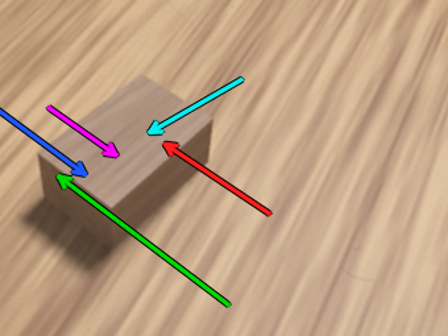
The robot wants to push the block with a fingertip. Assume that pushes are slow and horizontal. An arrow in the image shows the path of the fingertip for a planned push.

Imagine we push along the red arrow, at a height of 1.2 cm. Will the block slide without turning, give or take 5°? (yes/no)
no

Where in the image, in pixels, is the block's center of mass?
[127, 157]

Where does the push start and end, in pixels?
From [269, 213] to [165, 144]
